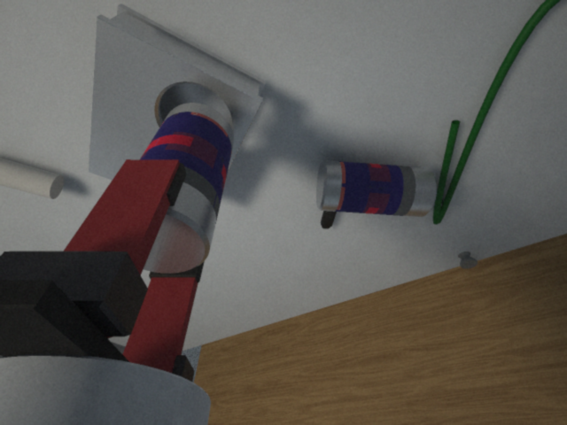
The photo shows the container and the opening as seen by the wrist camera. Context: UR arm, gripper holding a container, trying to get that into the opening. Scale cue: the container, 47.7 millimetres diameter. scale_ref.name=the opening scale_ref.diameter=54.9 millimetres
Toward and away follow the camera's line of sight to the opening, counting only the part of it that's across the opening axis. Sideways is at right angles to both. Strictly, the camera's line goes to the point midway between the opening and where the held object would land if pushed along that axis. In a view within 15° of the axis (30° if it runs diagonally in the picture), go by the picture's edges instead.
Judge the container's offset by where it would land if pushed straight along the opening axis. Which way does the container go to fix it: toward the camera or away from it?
Away from the camera, 4 mm.
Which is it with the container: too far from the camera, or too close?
Too close to the camera, 4 mm.
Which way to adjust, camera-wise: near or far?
Far.
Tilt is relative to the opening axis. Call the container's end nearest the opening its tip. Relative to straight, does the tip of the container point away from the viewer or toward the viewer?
away
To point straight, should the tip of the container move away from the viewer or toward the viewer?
toward
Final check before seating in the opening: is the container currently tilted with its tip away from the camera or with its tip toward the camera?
It is tilted with its tip 3° away from the camera.
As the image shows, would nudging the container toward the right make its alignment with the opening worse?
Yes
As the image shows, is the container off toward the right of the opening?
Yes
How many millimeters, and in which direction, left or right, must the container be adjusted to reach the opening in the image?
7 mm, left
